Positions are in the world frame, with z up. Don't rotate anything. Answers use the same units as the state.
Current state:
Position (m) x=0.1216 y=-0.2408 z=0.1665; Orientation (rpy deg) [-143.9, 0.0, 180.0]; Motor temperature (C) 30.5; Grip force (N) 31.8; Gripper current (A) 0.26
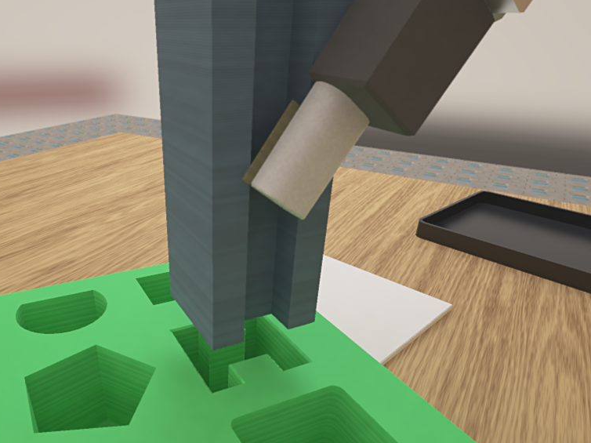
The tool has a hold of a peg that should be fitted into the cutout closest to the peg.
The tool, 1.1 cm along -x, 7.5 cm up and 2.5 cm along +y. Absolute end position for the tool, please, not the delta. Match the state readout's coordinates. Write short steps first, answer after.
Now at x=0.1216 y=-0.2408 z=0.1665
Move by x=-0.0110 y=0.0250 z=0.0750
x: 0.1216 - 0.0110 = 0.1106
y: -0.2408 + 0.0250 = -0.2158
z: 0.1665 + 0.0750 = 0.2415
Final answer: x=0.1106 y=-0.2158 z=0.2415
